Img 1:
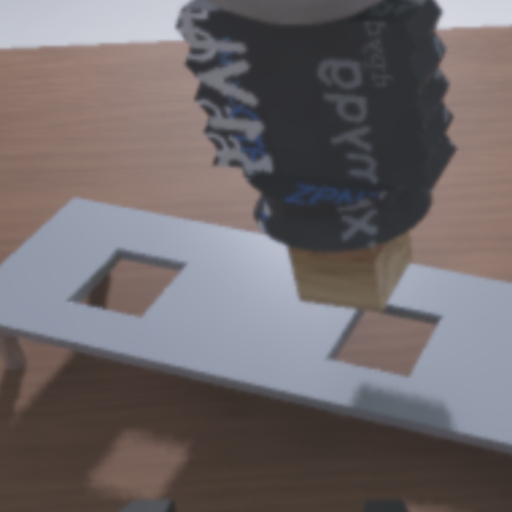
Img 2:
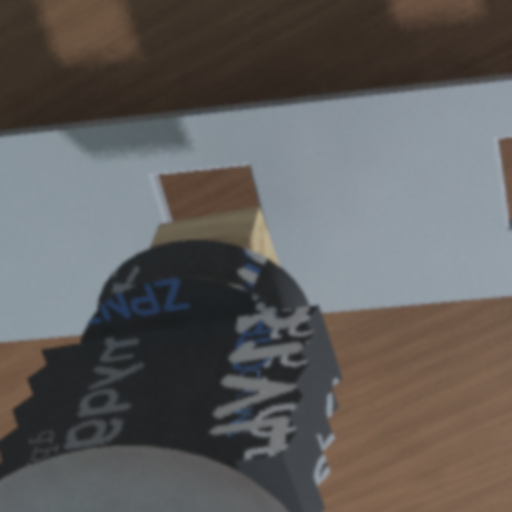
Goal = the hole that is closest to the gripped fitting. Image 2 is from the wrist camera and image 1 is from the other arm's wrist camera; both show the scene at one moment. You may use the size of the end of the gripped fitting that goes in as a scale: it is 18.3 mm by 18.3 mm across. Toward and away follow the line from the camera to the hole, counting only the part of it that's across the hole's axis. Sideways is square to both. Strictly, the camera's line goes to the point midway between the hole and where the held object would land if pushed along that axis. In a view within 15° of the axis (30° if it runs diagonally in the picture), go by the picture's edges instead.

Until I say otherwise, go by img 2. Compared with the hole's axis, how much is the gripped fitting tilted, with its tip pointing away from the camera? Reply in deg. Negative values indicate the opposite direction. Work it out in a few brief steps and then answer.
If it were straight, the gripped fitting would be seen about 34° from end-on
It's seen about 35° from end-on
Its back end leans 35 - 34 = 1° away from the camera, so its tip points towards the camera
=> -1

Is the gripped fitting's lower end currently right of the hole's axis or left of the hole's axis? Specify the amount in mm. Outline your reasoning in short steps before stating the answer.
Tip at (225, 255), hole at (212, 214)
Gap along the axis ≈ 13.7 mm
Pushed straight in, it lands at (241, 218)
Its miss has a component of 28.1 px right
Scale that way ≈ 5.38 px/mm
Offset = 28.1 / 5.38 = 5.2 mm
=> 5.2 mm right

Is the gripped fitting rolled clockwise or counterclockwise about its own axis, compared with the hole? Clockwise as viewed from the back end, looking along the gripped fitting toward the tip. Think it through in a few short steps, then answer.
Across its tip, its midline runs from (179, 263) to (272, 247)
Matched to the hole, that would run from (178, 261) to (273, 249)
So it's rolled about 3° counterclockwise
=> Counterclockwise

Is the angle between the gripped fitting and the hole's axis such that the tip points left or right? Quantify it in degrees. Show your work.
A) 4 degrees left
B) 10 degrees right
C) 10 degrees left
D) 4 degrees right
Tip at (225, 255)
50 mm back along its center line: (167, 447)
If it were straight, that would be at (148, 435)
The difference has a component of 22.6 px right
At about 7.05 px/mm, that's 22.6 / 7.05 = 3.2 mm
Its back end leans asin(3.2 / 50) = 4° that way, so its tip points left
=> A
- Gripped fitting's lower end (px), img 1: (358, 281)
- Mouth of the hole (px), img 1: (385, 336)
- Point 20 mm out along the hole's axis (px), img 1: (375, 268)
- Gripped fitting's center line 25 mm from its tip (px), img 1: (339, 182)
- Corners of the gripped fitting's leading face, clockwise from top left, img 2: (163, 223), (258, 206), (285, 286), (194, 301)
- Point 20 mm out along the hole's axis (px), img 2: (185, 270)
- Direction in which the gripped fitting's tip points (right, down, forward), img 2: [0.00, -0.54, 0.84]
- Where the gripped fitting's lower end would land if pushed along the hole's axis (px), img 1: (365, 327)
